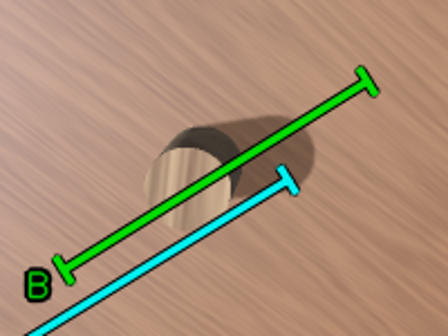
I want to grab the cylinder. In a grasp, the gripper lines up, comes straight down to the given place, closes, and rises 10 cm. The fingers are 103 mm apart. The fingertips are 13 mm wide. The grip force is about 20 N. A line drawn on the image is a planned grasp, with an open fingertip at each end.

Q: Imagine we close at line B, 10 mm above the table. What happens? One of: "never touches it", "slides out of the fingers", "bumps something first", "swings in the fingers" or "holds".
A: holds
